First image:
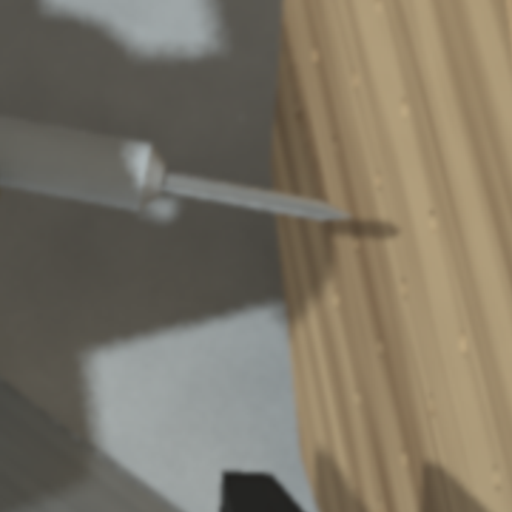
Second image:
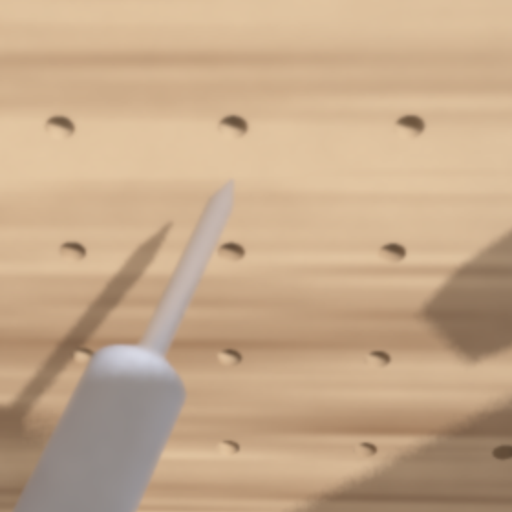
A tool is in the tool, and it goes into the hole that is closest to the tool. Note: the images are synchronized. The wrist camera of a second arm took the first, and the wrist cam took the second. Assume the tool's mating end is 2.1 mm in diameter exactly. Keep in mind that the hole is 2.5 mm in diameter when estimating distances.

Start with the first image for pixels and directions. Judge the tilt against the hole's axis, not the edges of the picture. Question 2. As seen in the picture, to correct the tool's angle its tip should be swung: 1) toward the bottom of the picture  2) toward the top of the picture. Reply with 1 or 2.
2
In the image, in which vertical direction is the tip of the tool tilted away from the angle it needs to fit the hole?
Down
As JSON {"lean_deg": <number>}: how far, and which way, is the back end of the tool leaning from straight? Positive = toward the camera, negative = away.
{"lean_deg": -9}
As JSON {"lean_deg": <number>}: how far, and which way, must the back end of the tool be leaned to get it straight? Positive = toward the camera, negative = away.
{"lean_deg": 9}
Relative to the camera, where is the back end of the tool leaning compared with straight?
Away from the camera
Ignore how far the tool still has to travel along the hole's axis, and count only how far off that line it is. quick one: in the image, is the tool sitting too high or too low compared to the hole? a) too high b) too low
a
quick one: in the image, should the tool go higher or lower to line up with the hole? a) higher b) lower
b
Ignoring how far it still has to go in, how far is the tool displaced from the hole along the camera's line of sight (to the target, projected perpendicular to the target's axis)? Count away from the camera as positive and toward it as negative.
-2 mm
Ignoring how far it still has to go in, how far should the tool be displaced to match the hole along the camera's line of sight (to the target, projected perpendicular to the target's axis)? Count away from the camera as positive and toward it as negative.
+2 mm
